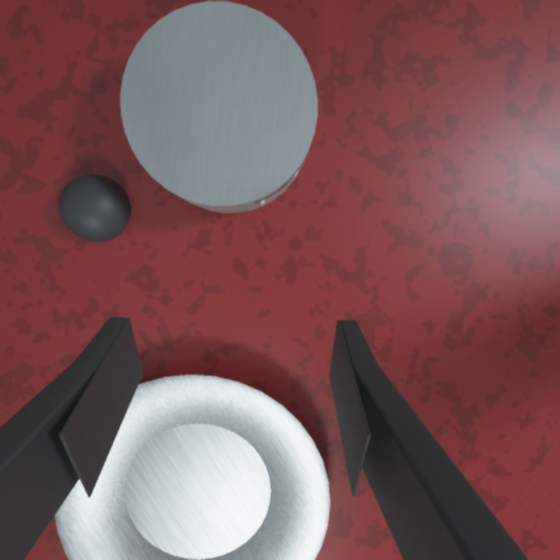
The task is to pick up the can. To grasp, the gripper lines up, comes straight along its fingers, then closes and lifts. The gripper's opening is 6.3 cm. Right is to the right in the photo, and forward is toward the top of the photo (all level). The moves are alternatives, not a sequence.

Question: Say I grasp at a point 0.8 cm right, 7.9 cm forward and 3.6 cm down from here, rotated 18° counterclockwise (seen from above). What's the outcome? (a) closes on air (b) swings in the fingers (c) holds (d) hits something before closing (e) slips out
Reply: a

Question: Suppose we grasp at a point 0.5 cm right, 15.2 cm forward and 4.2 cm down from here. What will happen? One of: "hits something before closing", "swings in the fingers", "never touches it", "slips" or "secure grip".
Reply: never touches it

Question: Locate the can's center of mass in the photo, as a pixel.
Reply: (224, 120)
